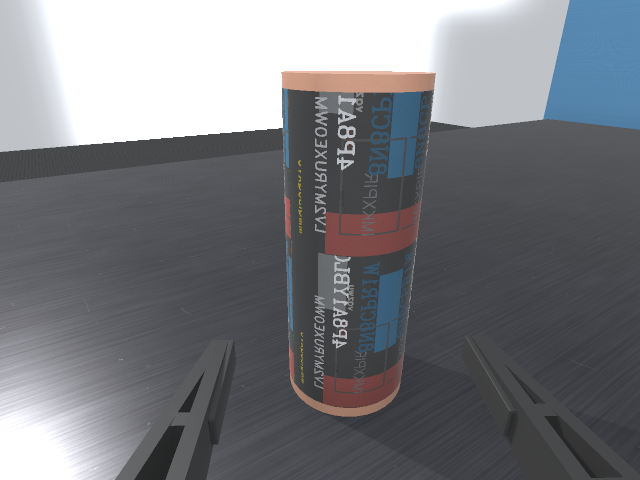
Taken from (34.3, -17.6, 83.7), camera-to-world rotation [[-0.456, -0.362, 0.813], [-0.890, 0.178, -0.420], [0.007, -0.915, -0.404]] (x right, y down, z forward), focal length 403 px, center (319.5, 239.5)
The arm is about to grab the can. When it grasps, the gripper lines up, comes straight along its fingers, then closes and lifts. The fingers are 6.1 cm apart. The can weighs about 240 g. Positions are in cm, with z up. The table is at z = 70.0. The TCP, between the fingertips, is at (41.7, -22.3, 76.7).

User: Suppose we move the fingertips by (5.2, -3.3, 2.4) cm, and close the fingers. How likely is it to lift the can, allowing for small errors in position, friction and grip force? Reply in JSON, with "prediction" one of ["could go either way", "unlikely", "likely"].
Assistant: {"prediction": "likely"}

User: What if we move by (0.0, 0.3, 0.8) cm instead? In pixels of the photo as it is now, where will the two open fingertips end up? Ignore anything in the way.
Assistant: (223, 327) and (460, 323)

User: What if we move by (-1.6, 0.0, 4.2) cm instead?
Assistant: (242, 223) and (556, 221)

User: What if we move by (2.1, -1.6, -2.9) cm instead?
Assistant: (268, 369) and (439, 365)

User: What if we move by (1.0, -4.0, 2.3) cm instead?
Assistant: (349, 231) and (546, 229)

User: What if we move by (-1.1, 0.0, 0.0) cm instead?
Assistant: (248, 377) and (495, 371)

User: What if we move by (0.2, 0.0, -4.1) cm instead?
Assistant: (243, 453) and (437, 448)

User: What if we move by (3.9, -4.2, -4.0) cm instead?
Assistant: (313, 343) and (454, 340)

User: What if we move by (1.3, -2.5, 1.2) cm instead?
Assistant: (302, 270) and (498, 268)
